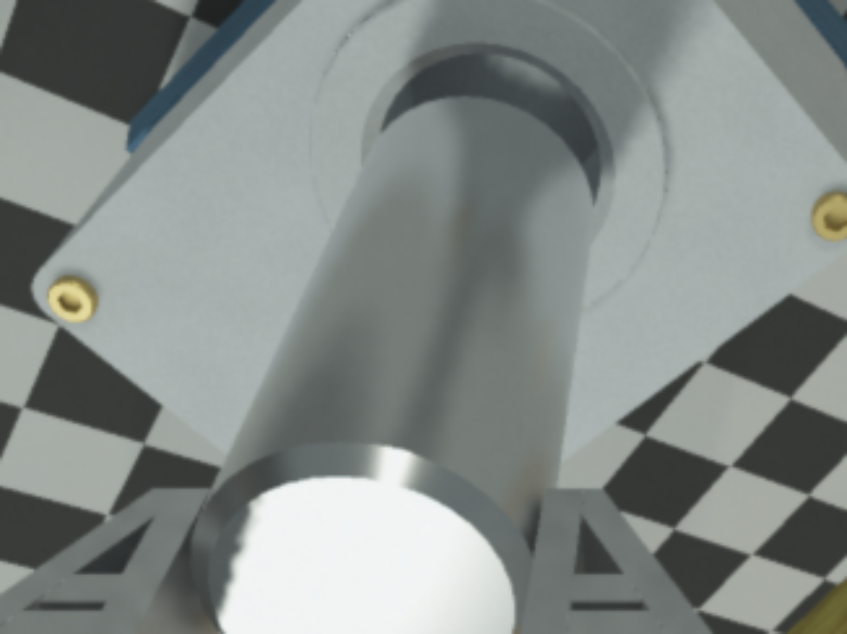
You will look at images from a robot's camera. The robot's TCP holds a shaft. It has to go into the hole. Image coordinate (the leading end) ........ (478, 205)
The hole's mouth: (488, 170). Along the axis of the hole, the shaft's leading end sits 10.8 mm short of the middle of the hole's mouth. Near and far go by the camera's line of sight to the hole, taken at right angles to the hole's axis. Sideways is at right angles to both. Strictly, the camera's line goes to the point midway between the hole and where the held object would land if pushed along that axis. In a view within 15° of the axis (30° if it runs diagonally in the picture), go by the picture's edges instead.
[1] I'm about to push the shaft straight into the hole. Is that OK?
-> Yes. It's lined up and straight, so guide it straight in.

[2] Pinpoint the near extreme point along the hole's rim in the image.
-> (519, 66)

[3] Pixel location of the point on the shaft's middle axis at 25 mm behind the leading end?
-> (451, 299)

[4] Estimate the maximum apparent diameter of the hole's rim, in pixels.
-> 229

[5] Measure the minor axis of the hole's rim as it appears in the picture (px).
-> 206

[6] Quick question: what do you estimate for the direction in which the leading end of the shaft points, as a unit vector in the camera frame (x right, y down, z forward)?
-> [0.00, -0.63, 0.78]

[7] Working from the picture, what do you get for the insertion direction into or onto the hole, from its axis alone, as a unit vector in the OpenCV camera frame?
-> [0.00, -0.63, 0.78]

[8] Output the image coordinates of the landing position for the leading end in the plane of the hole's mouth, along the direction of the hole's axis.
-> (489, 170)

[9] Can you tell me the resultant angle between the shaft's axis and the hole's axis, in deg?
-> 0
